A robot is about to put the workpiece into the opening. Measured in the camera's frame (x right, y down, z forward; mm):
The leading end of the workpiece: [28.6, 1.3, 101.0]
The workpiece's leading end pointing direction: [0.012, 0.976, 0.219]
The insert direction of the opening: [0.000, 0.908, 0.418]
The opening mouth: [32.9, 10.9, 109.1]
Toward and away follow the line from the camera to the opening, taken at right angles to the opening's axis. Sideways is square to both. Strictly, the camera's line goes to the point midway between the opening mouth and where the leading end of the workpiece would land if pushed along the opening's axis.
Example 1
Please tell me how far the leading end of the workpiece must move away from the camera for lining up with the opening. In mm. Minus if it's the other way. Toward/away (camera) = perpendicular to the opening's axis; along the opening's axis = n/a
4.5
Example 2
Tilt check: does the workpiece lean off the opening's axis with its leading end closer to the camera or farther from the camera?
closer
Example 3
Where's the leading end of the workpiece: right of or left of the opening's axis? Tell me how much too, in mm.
3.0 mm left
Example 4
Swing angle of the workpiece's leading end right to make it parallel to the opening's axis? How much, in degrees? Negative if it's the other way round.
-4.4
